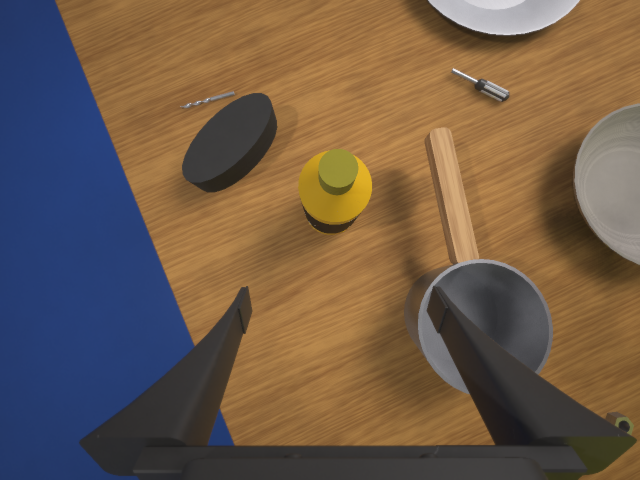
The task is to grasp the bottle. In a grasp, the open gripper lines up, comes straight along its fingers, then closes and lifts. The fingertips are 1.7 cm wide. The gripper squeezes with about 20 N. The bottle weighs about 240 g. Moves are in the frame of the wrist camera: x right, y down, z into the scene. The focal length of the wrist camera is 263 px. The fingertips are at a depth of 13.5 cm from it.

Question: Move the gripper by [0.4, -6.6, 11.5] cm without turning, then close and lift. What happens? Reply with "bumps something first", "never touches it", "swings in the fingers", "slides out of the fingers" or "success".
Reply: success
